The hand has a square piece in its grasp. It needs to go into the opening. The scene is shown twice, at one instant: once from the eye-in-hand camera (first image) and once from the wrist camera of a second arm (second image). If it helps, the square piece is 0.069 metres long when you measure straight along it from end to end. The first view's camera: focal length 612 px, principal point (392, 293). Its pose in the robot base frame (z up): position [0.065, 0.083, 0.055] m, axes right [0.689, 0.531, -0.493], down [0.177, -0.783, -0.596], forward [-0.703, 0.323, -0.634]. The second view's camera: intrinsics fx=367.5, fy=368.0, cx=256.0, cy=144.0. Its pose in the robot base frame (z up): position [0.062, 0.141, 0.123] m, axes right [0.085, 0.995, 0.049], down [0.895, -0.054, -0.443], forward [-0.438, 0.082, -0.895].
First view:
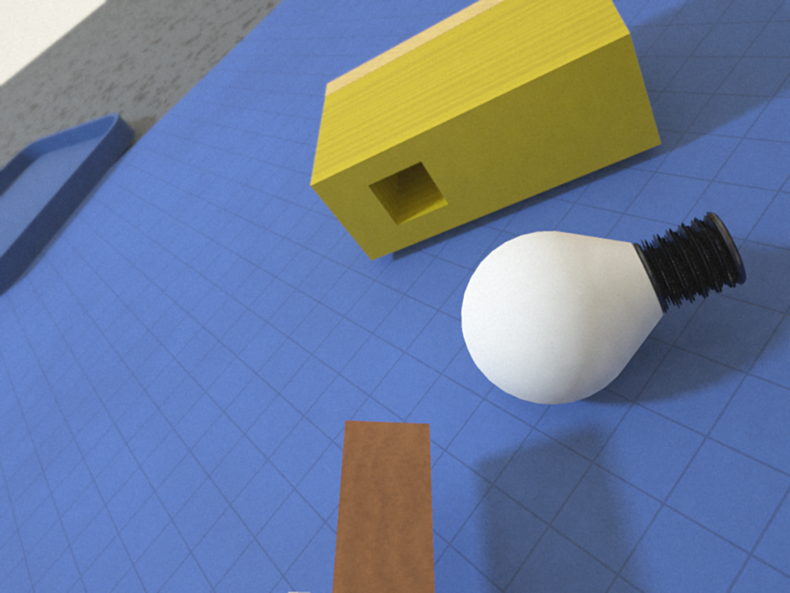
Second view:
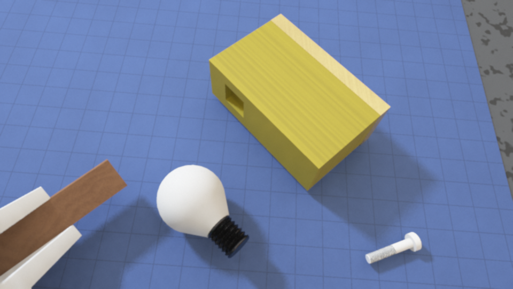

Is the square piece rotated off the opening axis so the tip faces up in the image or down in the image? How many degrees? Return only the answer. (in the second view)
0°

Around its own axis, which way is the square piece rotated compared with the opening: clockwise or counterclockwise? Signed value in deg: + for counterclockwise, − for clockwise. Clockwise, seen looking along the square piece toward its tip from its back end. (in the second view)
-33

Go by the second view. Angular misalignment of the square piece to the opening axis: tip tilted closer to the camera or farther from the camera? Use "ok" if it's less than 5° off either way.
ok

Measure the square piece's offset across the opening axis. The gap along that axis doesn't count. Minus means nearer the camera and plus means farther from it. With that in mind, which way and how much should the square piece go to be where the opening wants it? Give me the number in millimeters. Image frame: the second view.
-2.3 mm

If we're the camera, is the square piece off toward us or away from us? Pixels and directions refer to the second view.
away from us
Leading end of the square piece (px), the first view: (385, 443)
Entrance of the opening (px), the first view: (408, 194)
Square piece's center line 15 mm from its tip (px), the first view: (383, 539)
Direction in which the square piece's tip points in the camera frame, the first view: [0.01, -0.73, 0.68]
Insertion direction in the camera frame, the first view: [0.01, -0.73, 0.68]
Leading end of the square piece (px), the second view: (117, 171)
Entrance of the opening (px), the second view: (234, 101)
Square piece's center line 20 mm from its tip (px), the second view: (72, 202)
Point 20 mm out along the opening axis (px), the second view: (199, 125)
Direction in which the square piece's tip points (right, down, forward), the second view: [0.75, -0.58, 0.33]
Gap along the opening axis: 59.0 mm
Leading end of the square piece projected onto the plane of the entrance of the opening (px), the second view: (228, 95)
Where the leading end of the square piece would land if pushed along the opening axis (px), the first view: (391, 203)
